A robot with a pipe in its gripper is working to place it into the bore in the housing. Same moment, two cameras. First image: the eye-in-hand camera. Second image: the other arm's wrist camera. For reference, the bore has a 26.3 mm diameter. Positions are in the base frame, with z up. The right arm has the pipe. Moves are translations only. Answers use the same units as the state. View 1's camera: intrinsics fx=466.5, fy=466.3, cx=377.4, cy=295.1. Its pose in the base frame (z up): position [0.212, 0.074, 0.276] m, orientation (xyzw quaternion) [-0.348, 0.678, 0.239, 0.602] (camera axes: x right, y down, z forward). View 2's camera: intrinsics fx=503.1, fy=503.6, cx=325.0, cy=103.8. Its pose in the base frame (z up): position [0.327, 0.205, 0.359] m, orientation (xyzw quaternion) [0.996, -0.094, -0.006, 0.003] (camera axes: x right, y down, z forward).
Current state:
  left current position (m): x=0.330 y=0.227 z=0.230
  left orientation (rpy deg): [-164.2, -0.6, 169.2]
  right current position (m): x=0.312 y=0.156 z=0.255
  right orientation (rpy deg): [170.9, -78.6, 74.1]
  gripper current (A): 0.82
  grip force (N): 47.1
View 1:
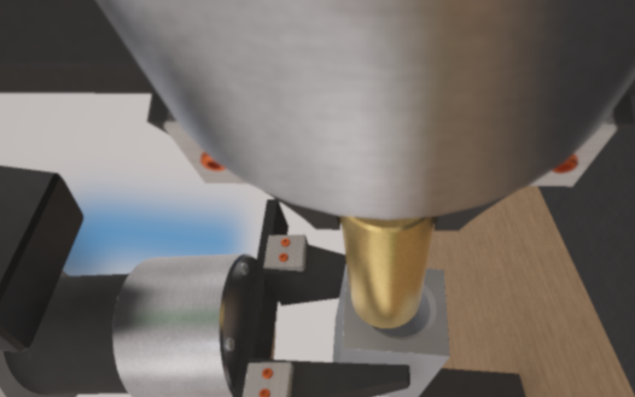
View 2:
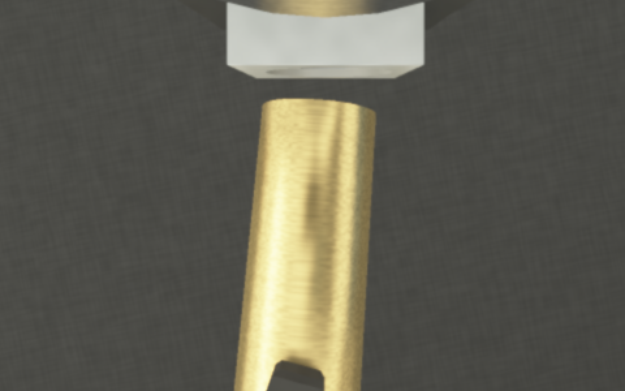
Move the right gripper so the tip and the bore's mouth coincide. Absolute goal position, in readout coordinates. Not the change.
x=0.316 y=0.164 z=0.248
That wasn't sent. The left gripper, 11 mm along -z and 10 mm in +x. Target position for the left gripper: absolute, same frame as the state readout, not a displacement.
x=0.340 y=0.227 z=0.219
